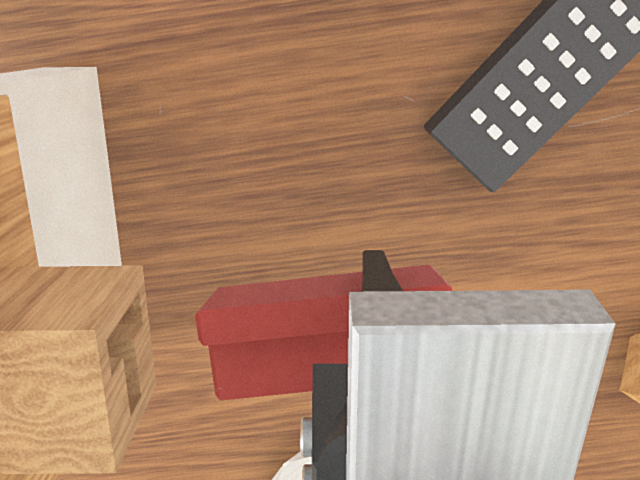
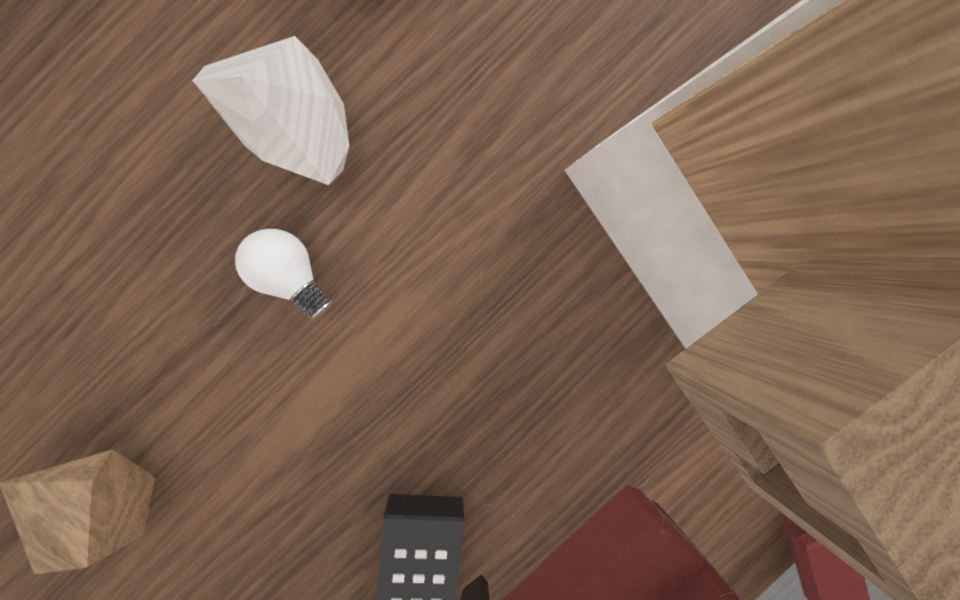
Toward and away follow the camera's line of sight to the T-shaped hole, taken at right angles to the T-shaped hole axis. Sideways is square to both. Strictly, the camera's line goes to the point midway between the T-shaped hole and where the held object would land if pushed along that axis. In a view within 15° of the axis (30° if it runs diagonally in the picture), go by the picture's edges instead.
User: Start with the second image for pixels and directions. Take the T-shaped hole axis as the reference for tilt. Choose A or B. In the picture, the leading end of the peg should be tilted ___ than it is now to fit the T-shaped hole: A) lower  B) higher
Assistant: A
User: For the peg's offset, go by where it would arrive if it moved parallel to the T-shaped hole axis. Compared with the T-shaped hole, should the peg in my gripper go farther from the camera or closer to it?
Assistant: It should go closer to the camera.
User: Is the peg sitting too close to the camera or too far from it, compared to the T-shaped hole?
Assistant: Too far
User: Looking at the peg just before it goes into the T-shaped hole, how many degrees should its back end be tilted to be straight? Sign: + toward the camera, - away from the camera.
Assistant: +4°
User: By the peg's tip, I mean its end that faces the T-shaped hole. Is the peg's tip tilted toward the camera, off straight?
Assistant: Yes.
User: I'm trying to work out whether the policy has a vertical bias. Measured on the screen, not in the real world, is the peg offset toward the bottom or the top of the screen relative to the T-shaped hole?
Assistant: Top
